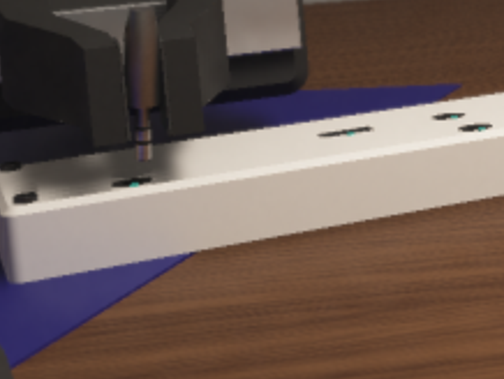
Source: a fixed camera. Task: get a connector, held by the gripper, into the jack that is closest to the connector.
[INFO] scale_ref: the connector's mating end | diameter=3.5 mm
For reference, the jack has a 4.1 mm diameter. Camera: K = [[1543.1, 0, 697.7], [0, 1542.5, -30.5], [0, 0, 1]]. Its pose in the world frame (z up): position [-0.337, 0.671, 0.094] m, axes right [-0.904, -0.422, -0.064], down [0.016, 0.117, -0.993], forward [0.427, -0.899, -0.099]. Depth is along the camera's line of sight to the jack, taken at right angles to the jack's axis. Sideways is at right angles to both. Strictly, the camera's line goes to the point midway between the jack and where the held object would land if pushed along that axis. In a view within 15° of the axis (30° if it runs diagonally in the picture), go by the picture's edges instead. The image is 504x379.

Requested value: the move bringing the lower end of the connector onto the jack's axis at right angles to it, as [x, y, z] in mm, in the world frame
[5.3, -0.8, 0.0]

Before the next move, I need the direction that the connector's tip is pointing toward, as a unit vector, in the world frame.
[0.16, -0.05, -0.99]

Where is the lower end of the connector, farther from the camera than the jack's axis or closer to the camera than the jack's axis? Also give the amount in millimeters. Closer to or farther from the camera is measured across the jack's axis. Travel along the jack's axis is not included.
Hard to tell from this view: somewhere between 6.0 mm closer and 6.0 mm farther. A closer look or another angle would help.

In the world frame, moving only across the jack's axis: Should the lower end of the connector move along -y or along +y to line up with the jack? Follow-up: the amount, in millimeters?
0.8 mm -y

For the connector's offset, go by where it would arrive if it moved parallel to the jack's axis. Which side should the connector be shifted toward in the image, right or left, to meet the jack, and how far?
Left, 3.1 mm

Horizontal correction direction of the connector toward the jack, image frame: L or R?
L

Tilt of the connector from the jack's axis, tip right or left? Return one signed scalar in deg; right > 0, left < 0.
-5

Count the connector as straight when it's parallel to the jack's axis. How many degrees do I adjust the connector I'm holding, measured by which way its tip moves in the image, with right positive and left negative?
5°

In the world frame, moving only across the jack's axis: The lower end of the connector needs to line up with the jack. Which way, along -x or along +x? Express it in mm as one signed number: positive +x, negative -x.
5.3

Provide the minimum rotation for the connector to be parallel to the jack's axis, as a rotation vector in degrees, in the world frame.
[3, 9, 0]

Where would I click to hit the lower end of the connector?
[143, 160]

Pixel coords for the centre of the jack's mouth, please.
[131, 182]

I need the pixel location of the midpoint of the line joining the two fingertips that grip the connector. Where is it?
[145, 91]

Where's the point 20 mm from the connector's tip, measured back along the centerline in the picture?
[142, 78]

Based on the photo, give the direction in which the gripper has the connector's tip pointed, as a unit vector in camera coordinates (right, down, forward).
[-0.06, 0.97, 0.21]

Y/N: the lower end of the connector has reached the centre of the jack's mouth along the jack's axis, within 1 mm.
no

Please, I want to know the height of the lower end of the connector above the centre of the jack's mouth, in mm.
5.8

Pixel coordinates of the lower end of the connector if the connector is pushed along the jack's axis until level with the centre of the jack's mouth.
[145, 184]
